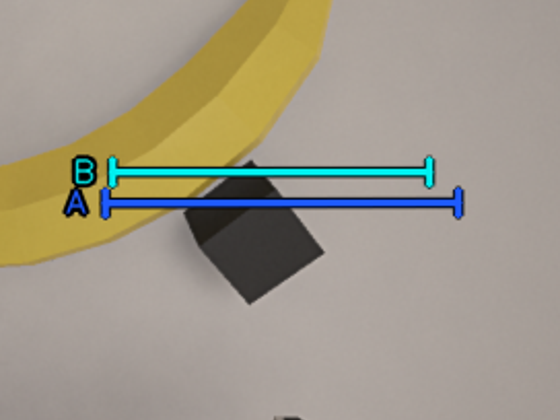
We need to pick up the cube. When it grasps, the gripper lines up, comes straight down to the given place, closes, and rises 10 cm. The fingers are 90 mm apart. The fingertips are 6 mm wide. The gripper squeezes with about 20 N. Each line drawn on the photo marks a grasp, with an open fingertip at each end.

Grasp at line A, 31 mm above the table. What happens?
The fingers miss it, and close on air.
